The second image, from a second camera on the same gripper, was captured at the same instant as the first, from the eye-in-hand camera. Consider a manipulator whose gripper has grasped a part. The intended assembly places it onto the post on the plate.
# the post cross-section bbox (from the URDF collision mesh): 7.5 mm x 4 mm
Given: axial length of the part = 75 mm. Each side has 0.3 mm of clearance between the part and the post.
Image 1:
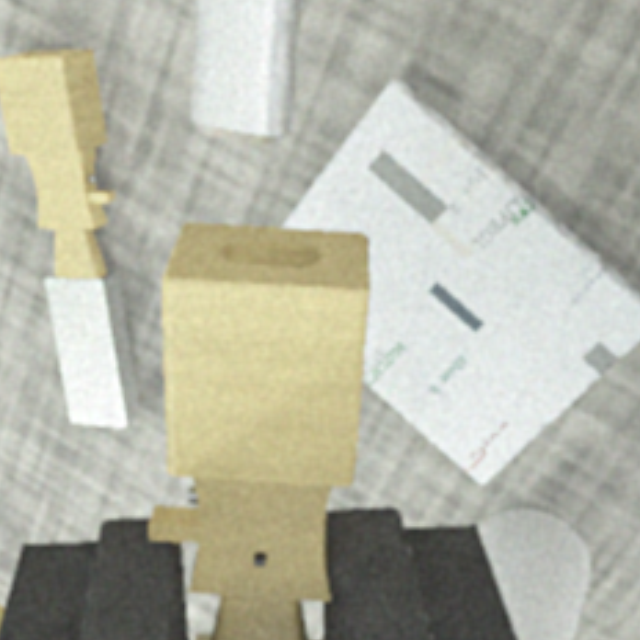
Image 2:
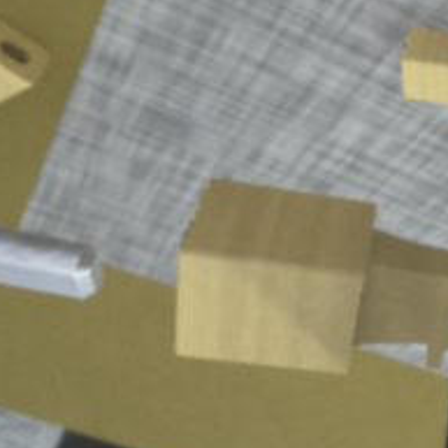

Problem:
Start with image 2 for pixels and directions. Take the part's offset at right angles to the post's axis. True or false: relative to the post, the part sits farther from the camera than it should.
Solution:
False
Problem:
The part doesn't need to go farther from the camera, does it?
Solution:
Yes, it does.
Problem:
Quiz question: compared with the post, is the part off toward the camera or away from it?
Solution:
Toward it
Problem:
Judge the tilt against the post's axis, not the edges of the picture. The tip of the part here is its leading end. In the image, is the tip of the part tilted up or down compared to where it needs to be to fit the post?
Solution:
down
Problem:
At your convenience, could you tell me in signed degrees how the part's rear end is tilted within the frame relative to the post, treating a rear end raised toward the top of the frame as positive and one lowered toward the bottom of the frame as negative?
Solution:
+4°
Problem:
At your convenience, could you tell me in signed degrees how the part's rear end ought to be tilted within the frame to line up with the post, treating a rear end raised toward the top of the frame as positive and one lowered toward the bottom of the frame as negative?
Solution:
-4°
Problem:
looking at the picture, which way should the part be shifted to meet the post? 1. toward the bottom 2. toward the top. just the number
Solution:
1
